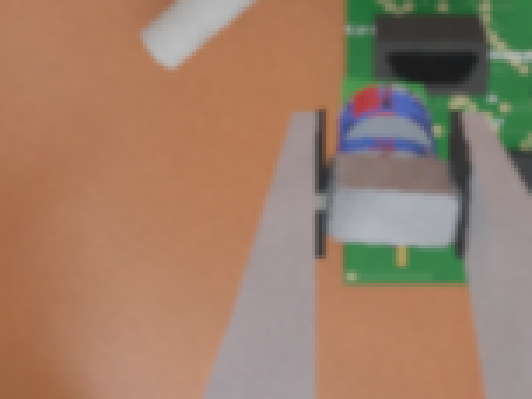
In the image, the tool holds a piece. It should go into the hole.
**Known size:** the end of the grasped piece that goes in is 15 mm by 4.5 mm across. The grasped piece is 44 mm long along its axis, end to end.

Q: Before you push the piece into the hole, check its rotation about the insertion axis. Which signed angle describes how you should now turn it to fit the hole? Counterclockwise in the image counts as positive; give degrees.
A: +5°
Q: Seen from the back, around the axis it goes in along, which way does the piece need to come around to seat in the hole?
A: Counterclockwise
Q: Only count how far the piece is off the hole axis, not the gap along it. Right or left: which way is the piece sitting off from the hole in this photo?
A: left
